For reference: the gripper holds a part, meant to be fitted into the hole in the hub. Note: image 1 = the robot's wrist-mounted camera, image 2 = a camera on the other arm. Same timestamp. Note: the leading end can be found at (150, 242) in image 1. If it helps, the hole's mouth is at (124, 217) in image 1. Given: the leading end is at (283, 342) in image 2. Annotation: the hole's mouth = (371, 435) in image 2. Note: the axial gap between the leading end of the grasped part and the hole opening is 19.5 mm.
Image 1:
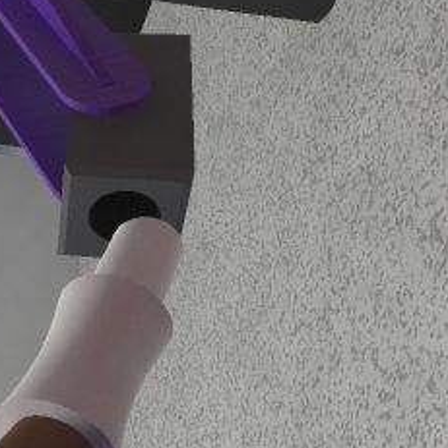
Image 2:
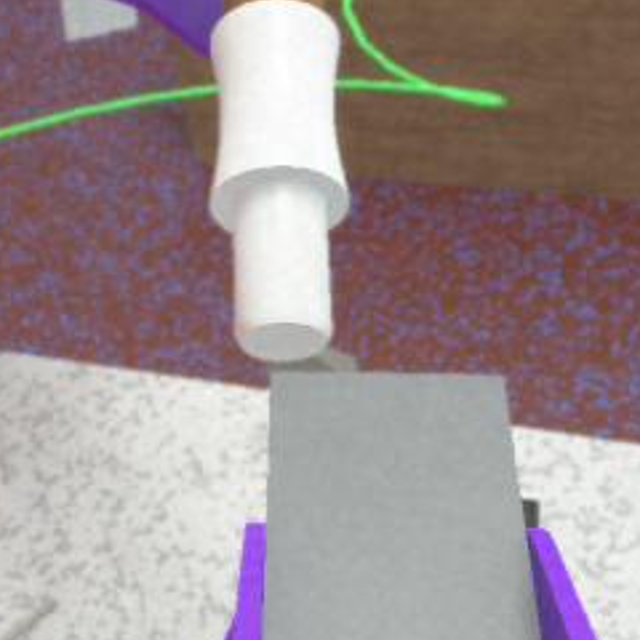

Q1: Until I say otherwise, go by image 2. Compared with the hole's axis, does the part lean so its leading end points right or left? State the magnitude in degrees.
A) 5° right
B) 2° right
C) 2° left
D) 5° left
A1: B
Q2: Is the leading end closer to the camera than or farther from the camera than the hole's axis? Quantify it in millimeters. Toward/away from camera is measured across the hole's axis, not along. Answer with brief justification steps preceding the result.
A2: Image 2: leading end at (283, 342), hole at (371, 435)
Image 1: leading end at (150, 242), hole at (124, 217)
Let g be the gap along the axis, d the offset away from image 2's camera, and s the offset to the right in image 2
s ≈ -11.5 mm
In image 2 it looks 13.4 mm out along the axis: 0.79 g - 0.61 d - 0.03 s = 13.4
In image 1 it looks 5.2 mm across the axis (right is positive): 0.99 d - 0.11 s = 5.2
Solving: g = 19.6 mm, d = 4.0 mm
Answer: Farther, 4.0 mm
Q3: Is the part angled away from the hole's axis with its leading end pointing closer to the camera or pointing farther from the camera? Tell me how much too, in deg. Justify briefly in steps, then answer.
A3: Leading end at (283, 342)
50 mm back along its center line: (275, 60)
If it were straight, that would be at (288, 122)
The difference has a component of 68.6 px closer to the camera
At about 5.05 px/mm, that's 68.6 / 5.05 = 13.6 mm
Its back end leans asin(13.6 / 50) = 16° that way, so its leading end points farther from the camera
Answer: Farther, 16°
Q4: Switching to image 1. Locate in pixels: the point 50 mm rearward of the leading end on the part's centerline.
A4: (60, 429)
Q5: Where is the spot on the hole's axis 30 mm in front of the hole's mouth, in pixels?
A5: (119, 318)
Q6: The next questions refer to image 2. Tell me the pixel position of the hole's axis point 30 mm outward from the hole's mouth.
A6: (364, 268)
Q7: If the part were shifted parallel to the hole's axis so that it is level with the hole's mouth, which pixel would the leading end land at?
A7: (281, 454)
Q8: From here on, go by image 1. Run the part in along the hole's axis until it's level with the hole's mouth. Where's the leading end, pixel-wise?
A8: (151, 179)
